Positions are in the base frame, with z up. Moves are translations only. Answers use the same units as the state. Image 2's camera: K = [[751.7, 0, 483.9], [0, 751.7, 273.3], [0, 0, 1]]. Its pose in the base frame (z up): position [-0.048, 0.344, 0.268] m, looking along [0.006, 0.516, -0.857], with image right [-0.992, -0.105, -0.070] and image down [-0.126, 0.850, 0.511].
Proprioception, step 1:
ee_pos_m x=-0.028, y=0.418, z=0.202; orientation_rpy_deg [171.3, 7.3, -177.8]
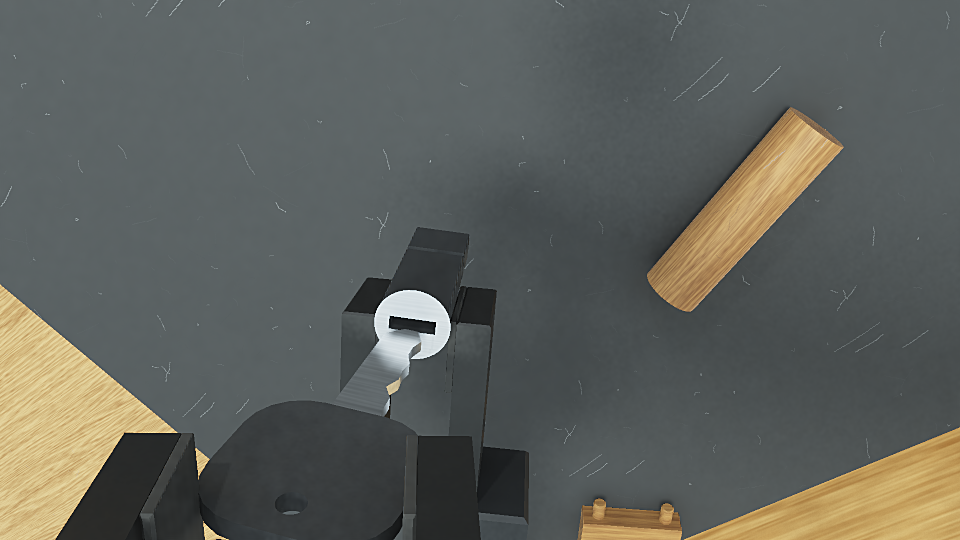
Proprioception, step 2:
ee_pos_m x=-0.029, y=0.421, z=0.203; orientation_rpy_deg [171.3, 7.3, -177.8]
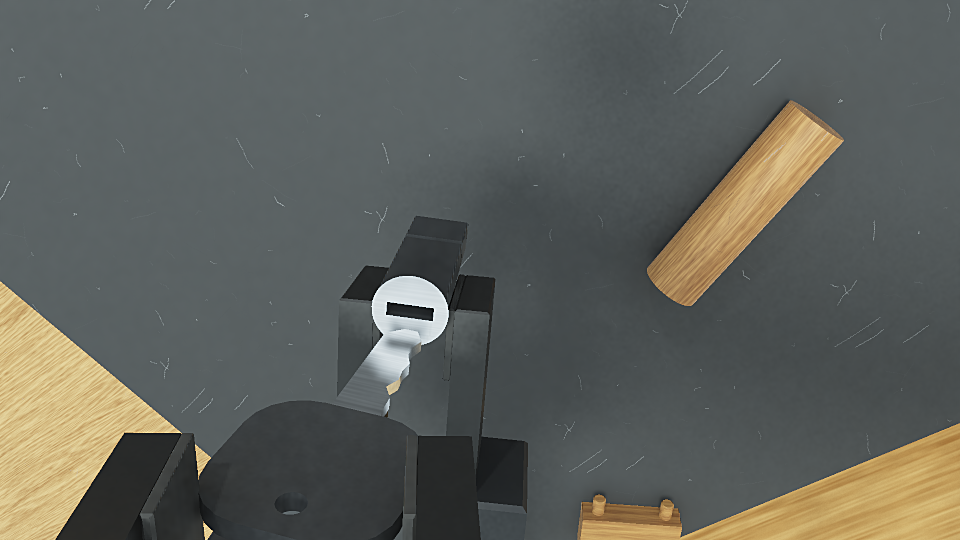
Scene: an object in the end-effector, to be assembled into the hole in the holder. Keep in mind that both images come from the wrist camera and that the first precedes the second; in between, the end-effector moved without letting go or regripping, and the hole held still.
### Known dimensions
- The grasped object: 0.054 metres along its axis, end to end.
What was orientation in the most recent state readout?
[171.3, 7.3, -177.8]

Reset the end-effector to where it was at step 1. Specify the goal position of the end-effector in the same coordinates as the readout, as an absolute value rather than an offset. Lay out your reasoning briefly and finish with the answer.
Now at x=-0.029, y=0.421, z=0.203
Move by x=0.001, y=-0.003, z=-0.001
x: -0.029 + 0.001 = -0.028
y: 0.421 - 0.003 = 0.418
z: 0.203 - 0.001 = 0.202
Answer: x=-0.028, y=0.418, z=0.202
